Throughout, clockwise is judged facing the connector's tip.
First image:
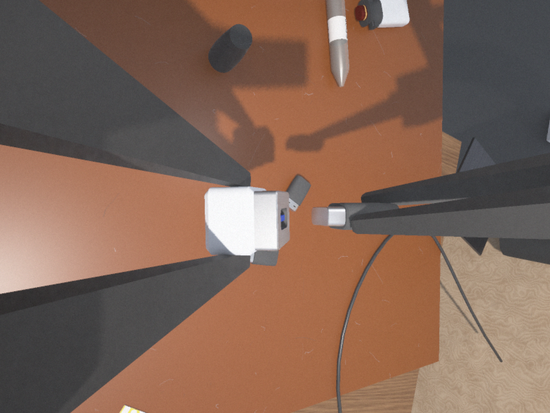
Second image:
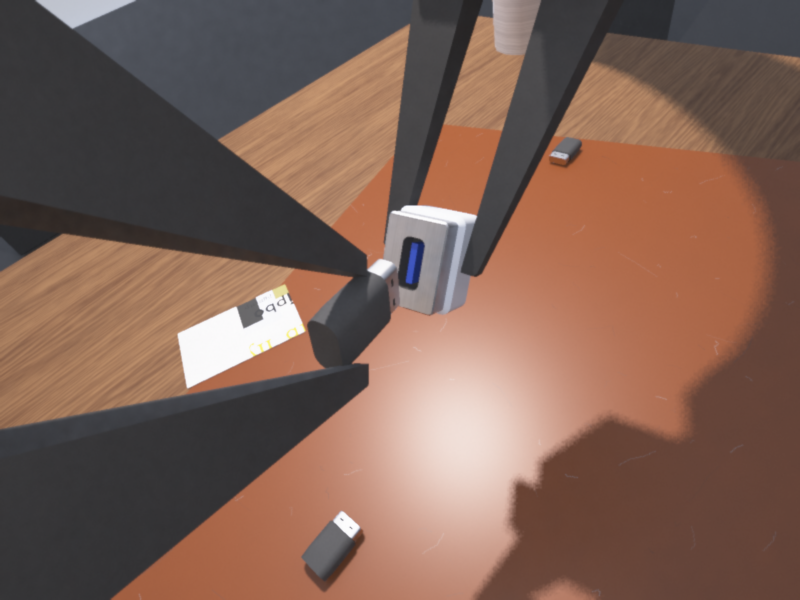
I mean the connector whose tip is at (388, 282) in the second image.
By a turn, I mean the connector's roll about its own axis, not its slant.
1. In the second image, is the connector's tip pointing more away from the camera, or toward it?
Away

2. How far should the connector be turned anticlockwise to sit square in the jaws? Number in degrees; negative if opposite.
-24

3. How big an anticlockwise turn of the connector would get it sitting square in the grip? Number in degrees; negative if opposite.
-24

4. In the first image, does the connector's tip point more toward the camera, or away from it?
Toward
